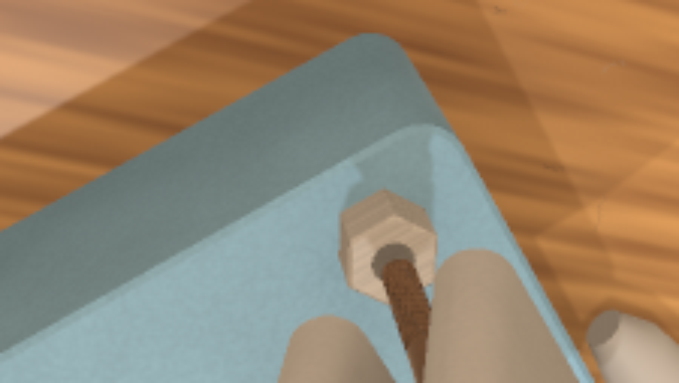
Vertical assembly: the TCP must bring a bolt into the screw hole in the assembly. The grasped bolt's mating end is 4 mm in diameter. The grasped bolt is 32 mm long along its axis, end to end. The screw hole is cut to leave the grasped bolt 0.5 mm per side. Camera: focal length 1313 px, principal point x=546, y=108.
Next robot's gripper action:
It's lined up and straight, so push it straight in.

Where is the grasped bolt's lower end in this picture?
x=398, y=274

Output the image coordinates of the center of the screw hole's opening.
x=393, y=263

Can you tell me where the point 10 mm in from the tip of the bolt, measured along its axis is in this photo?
x=414, y=316

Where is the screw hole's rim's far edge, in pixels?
x=400, y=281

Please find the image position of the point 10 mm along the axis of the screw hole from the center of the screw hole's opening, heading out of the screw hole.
x=410, y=305

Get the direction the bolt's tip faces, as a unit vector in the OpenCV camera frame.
[-0.26, -0.33, 0.91]

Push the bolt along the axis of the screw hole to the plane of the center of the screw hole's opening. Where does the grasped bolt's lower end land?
x=394, y=262
